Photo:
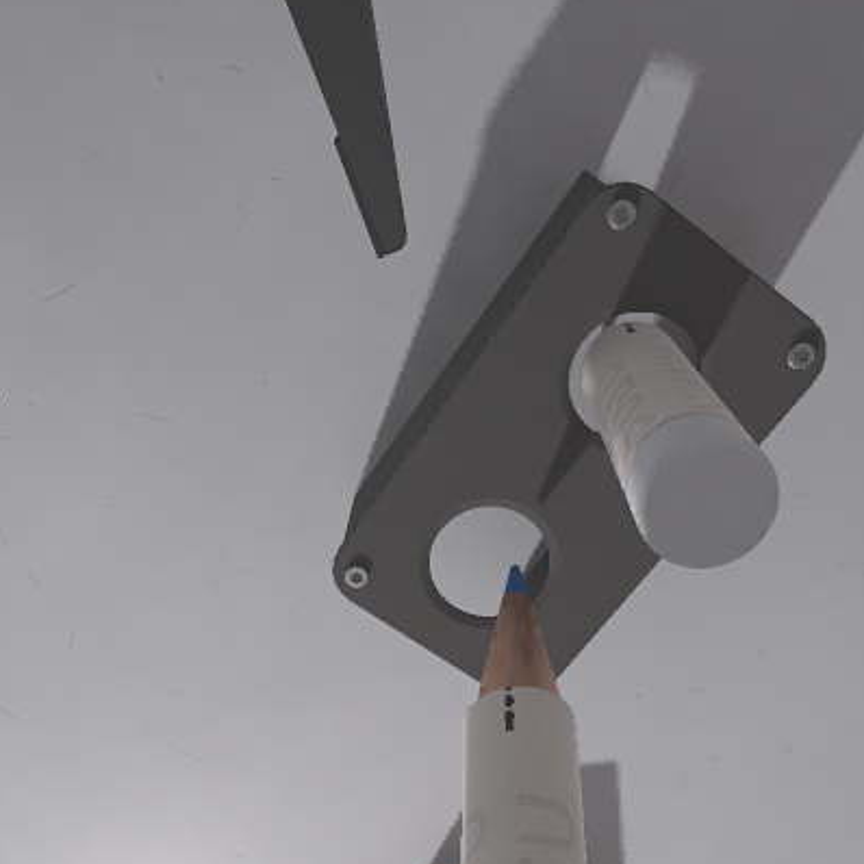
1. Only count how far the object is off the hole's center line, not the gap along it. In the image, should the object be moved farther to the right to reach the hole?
No
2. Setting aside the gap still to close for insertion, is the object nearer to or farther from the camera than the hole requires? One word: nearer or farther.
nearer
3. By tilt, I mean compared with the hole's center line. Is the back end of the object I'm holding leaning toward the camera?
No.
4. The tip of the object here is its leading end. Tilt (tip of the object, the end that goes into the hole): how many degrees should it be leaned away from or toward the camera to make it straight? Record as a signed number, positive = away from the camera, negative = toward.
18°
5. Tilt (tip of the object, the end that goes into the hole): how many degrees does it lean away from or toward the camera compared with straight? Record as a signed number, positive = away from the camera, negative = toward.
-18°
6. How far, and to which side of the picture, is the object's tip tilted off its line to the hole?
3° to the right
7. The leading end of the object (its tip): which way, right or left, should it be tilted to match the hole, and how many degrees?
Left, 3°
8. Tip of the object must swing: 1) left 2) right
1
